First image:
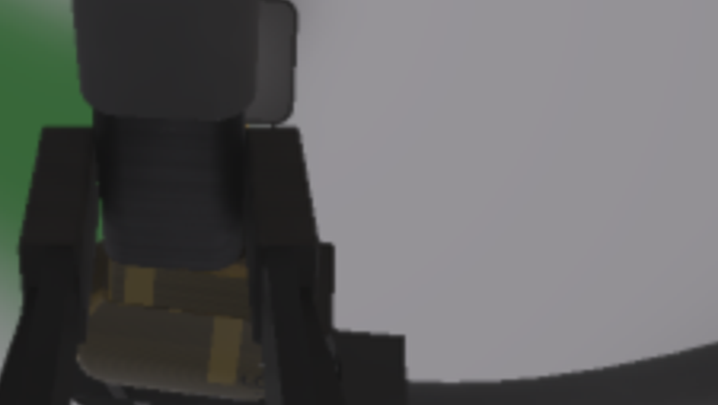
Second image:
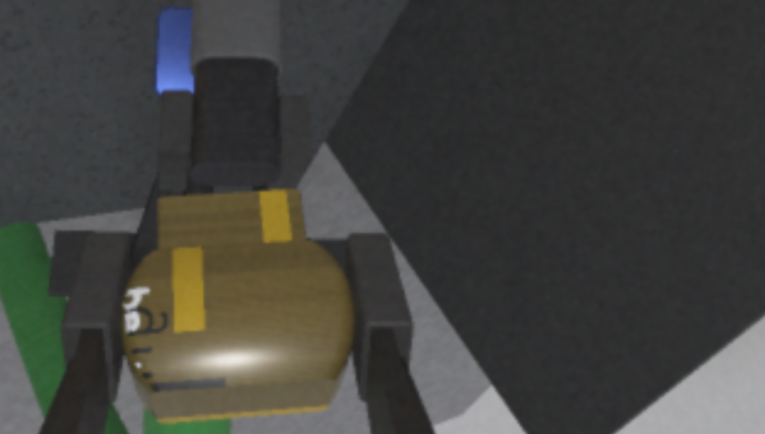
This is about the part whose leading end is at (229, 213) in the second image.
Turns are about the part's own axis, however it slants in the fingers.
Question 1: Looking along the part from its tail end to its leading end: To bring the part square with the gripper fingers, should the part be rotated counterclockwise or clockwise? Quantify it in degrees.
0°

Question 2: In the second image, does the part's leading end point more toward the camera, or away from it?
away
